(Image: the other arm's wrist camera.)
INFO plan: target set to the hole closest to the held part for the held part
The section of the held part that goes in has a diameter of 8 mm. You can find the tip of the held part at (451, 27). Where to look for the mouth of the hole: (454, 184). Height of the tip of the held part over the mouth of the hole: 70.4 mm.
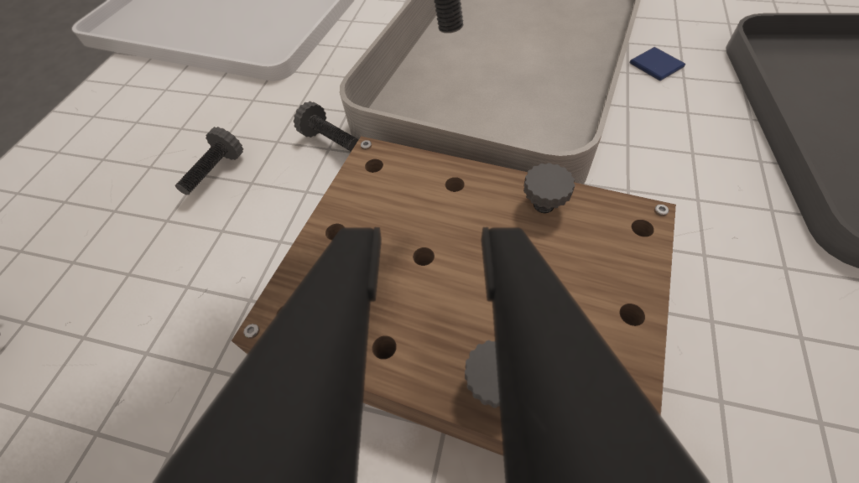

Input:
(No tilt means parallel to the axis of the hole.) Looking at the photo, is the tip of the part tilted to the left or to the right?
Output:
To the right.
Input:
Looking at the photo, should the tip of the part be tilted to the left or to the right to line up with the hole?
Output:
To the left.
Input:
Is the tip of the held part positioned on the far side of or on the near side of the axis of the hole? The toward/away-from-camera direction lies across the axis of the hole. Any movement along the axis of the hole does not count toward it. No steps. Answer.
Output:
far side
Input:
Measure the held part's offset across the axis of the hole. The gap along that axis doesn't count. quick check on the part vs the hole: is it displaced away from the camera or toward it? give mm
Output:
away from the camera, 2.5 mm
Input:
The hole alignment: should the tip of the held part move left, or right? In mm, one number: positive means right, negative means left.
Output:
0.0
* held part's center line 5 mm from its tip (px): (448, 10)
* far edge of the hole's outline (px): (454, 177)
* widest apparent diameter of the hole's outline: 19 px
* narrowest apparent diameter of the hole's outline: 15 px
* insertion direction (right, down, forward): [0.06, 0.56, 0.83]
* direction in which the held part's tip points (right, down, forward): [0.17, 0.62, 0.76]
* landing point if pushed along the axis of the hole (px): (454, 180)
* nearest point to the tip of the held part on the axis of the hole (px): (451, 31)
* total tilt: 8°
